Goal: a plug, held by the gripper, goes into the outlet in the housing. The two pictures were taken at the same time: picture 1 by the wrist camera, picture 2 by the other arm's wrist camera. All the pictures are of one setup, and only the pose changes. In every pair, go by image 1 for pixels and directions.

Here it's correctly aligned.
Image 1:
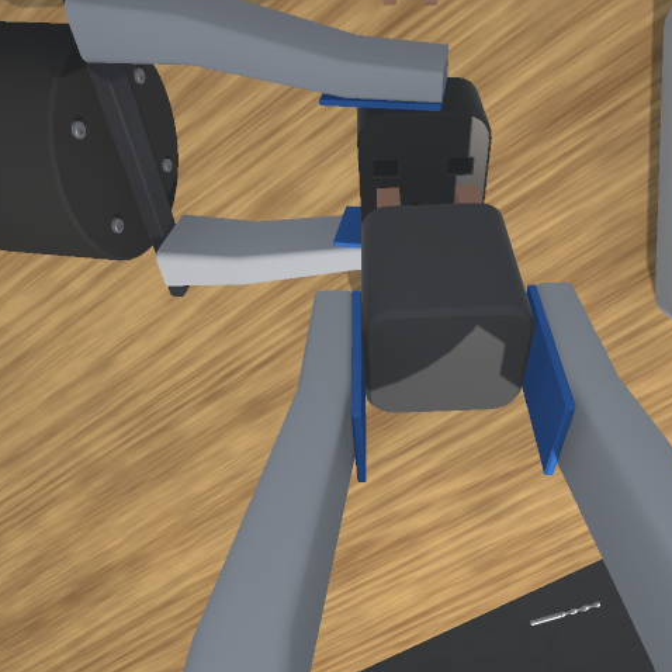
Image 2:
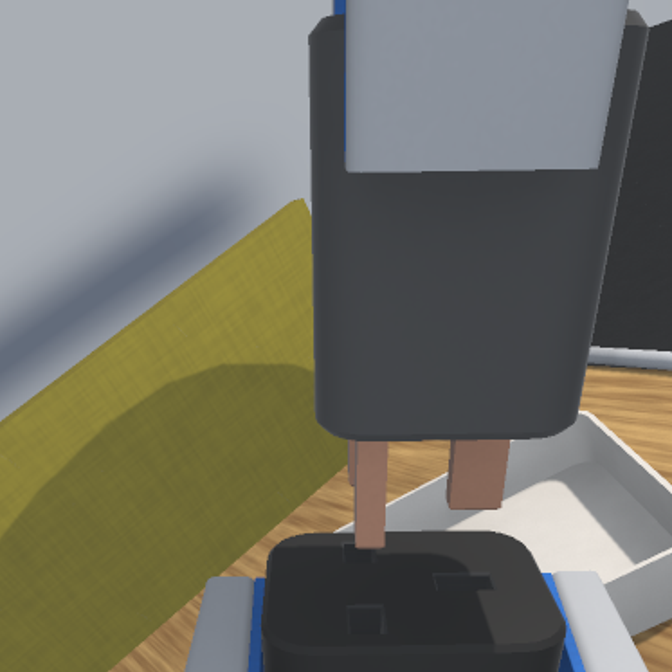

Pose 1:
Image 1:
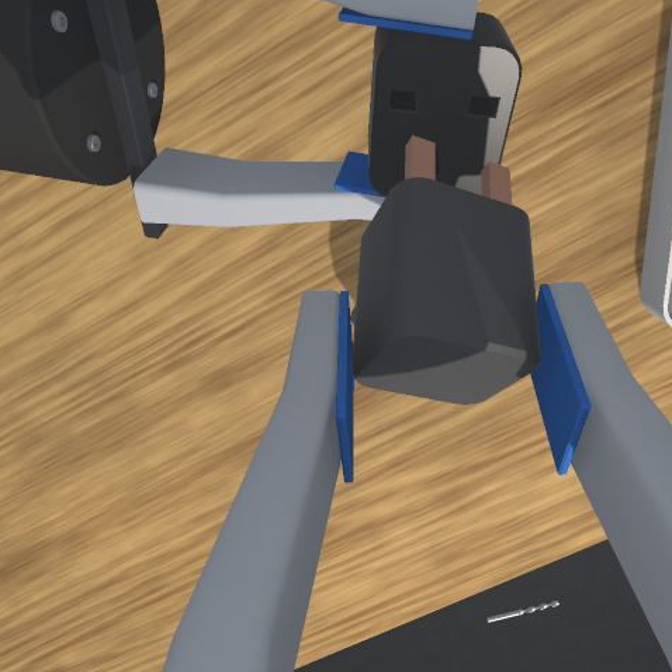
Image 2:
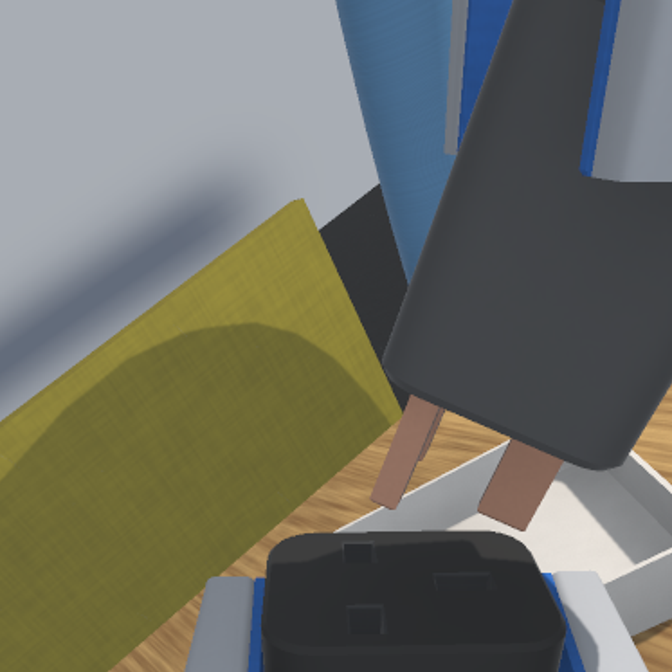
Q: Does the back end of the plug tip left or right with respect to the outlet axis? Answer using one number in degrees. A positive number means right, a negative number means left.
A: -8
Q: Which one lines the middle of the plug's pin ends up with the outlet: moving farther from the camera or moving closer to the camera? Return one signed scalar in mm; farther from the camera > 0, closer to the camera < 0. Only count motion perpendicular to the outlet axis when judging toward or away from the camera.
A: -4.6
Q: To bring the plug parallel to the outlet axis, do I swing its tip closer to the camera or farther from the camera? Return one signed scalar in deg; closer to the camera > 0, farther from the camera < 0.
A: -17
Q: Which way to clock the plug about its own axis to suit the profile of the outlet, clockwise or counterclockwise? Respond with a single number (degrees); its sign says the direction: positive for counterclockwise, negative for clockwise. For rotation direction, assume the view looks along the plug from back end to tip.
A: 17
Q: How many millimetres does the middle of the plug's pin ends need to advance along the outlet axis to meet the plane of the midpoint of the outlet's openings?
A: 14.8 mm

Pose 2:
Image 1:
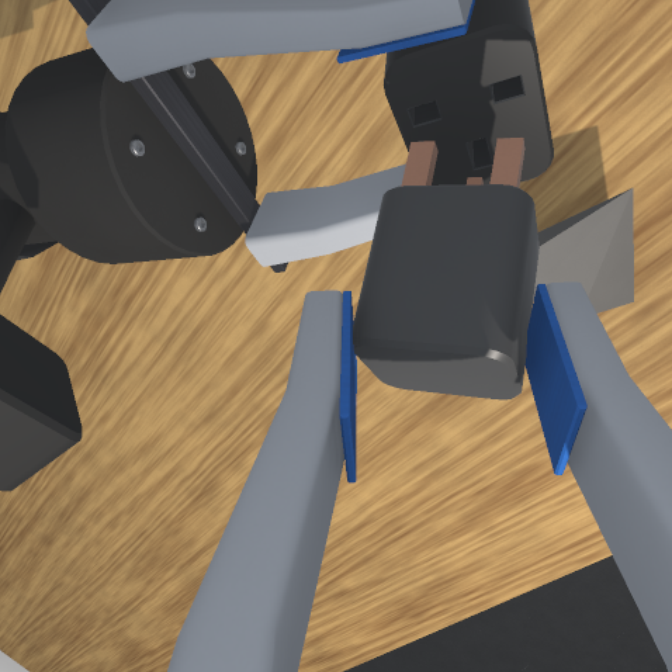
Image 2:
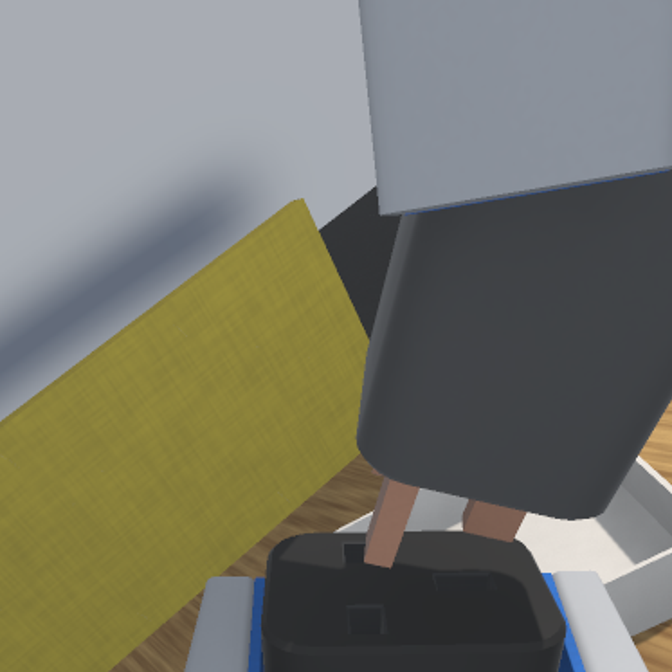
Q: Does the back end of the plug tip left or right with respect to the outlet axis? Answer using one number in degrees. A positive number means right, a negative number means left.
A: -11
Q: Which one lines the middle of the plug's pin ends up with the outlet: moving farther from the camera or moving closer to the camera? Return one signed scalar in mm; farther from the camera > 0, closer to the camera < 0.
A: -2.5
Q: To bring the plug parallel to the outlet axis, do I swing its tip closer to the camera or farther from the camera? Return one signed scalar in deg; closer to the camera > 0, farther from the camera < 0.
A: -14
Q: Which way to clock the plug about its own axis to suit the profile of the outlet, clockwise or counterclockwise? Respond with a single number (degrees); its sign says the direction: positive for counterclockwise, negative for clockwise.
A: 5
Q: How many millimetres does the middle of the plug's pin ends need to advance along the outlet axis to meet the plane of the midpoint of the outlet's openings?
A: 11.7 mm

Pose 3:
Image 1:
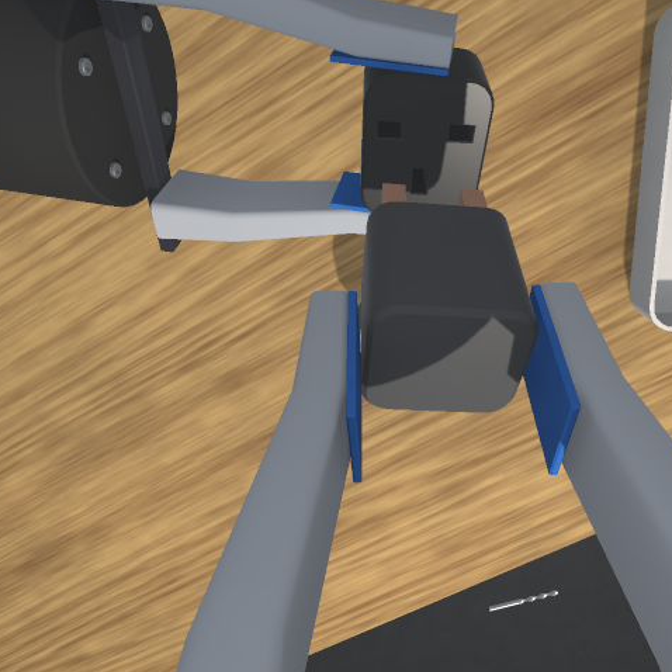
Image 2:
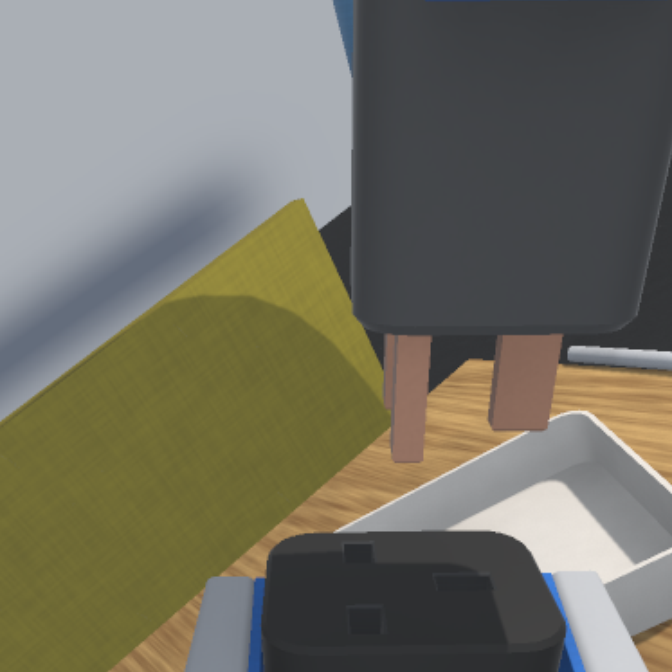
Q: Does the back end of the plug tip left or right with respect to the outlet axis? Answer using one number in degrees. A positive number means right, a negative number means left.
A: 0
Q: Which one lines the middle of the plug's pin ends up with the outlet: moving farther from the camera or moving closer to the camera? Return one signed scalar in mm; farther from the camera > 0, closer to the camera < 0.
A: -5.0
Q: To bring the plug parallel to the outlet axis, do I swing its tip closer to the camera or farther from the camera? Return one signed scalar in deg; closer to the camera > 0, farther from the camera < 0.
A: 0
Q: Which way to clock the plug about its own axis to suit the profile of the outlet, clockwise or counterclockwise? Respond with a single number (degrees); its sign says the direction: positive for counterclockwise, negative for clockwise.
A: 2
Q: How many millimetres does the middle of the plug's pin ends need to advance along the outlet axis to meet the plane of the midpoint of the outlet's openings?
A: 26.0 mm

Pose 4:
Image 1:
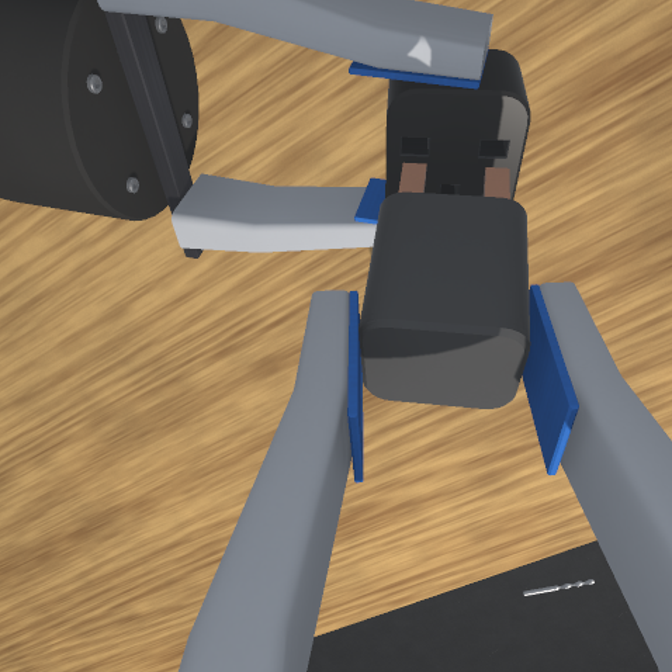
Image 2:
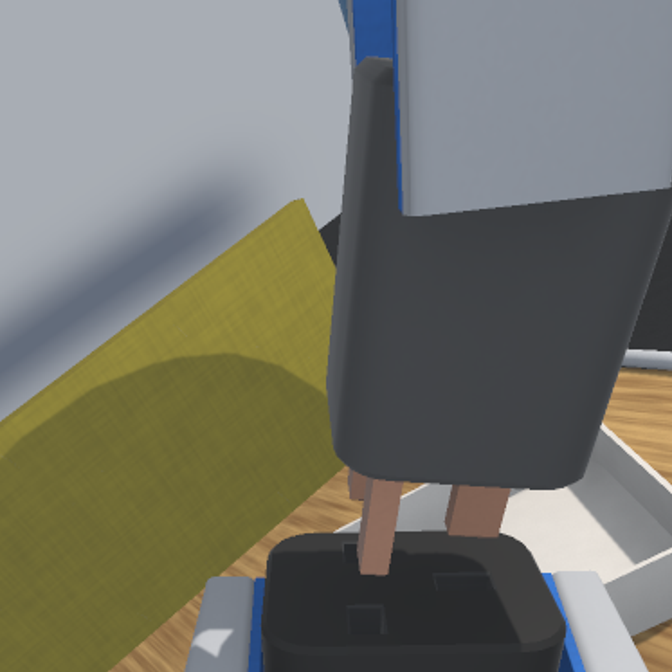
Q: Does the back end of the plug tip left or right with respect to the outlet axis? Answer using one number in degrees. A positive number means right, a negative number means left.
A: -5
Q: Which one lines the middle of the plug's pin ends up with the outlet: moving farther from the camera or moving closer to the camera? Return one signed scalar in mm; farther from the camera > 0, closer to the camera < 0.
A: -0.2
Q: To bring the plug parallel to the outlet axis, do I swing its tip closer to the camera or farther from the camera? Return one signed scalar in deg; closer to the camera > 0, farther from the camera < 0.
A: -5
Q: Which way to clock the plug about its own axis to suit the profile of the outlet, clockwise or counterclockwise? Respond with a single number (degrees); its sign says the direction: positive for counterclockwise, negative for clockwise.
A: -2
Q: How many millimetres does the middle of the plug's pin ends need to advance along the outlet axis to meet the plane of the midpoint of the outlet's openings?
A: 9.5 mm
